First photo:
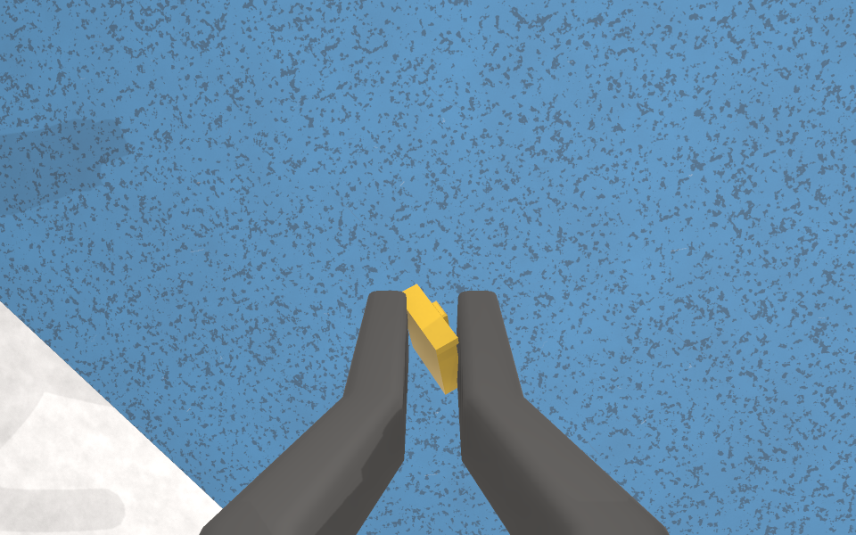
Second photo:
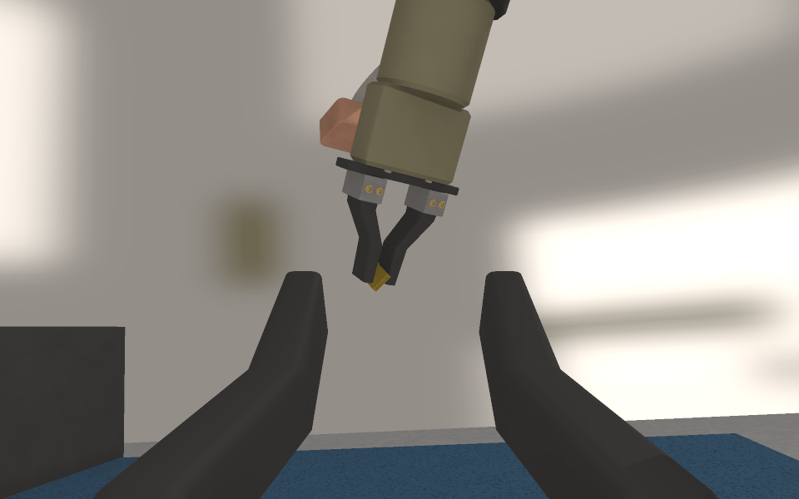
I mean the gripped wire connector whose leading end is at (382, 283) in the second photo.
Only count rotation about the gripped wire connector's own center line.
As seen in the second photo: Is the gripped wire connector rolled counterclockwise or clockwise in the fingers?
Clockwise
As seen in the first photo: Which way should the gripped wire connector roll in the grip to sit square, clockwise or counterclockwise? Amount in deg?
Clockwise, 30°
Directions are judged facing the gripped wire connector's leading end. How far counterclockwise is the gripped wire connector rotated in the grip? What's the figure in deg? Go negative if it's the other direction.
-30
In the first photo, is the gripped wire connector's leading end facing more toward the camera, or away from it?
Away
